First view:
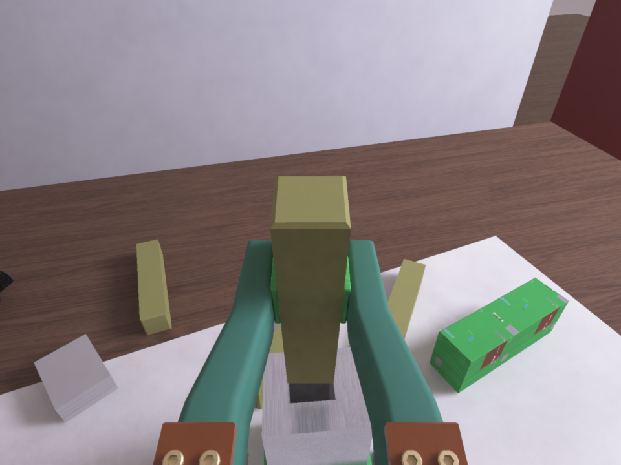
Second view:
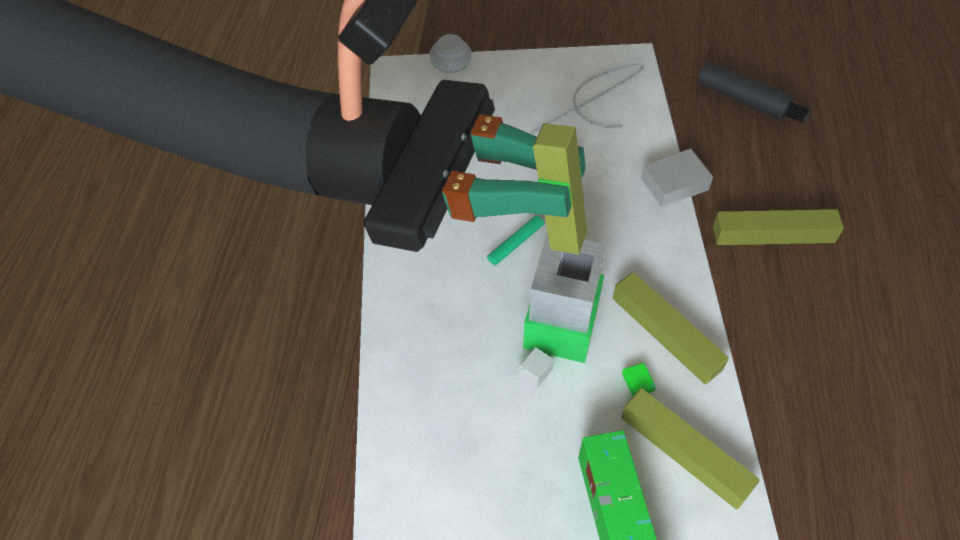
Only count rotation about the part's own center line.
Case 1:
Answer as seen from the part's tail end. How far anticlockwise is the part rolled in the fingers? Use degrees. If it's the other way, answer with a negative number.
0
